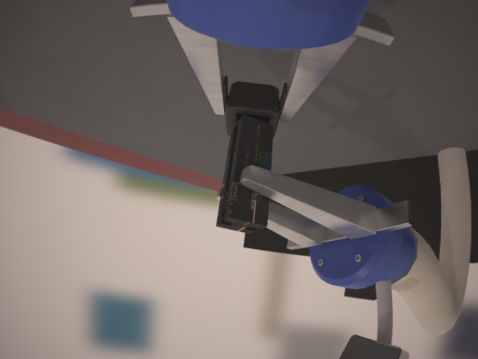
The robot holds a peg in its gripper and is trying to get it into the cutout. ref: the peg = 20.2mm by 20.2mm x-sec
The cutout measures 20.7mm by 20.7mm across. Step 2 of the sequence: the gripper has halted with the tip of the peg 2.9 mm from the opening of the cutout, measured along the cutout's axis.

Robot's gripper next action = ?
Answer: Roll the peg 20.7° anticlockwise, as seen from its back end. Then slide it straight in.

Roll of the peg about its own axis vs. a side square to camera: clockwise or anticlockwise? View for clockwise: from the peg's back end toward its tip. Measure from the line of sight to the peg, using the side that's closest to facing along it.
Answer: Clockwise

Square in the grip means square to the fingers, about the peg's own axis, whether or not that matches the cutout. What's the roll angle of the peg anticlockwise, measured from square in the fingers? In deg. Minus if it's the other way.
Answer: +5.3

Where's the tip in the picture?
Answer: (251, 128)

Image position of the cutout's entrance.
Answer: (251, 125)

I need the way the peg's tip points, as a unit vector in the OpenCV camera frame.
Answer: [0.11, -0.89, 0.45]

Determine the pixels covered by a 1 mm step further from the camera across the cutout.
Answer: 1.0

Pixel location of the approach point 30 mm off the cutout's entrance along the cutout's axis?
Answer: (247, 165)

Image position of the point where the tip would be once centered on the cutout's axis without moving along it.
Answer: (251, 128)

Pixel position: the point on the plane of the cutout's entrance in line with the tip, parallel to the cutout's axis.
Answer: (252, 125)
